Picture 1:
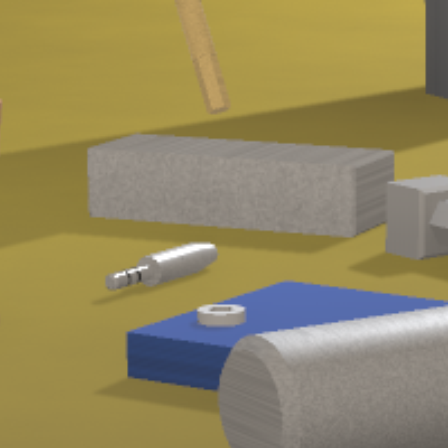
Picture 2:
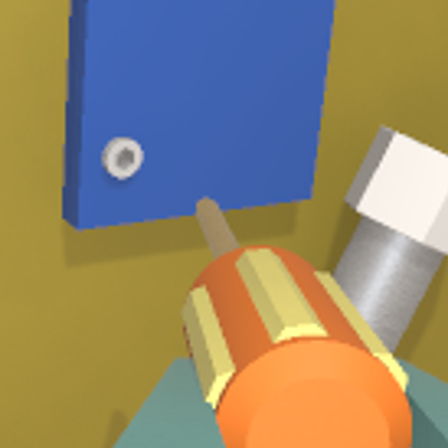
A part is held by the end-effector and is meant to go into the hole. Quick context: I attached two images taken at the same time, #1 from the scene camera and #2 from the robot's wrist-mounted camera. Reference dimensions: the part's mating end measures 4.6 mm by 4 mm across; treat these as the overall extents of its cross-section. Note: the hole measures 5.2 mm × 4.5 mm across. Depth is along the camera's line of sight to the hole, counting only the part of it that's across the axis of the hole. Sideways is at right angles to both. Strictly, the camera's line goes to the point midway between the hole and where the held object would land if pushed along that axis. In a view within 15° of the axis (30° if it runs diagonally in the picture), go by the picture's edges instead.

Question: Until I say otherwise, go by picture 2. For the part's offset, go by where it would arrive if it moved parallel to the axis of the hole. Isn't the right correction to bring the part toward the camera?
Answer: No

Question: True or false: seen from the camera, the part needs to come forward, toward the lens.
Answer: False

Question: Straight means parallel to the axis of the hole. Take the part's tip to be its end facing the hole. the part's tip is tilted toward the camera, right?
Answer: no

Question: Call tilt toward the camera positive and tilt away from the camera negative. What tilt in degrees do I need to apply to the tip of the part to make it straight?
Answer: +27.0°

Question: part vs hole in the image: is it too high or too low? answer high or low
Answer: high
